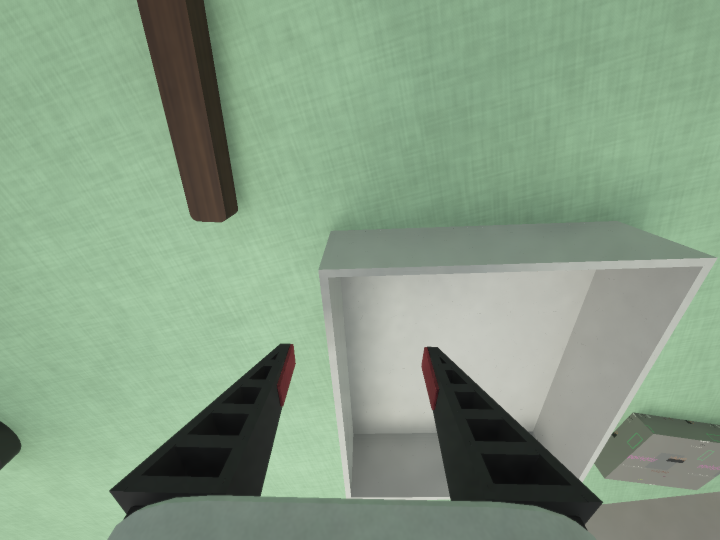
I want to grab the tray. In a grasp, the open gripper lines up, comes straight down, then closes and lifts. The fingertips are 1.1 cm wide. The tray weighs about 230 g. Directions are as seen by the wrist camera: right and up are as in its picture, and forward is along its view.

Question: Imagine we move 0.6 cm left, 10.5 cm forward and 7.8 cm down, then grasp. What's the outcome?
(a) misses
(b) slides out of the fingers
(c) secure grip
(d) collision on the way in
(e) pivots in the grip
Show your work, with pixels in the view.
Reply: Open fingertips: [317, 410] and [386, 411]
Their height above the table: 1.4 cm
Way in: clear.
The fingers overlap it by 3.9 cm from their tips.
Width at the pads: 0.4 cm
Once gripped, the pads press on it head-on.
Weight: about 230 g
Center of mass: [459, 368], 9.7 cm horizontally from the middle of where it's gripped
The pads can hold that.
Answer: c
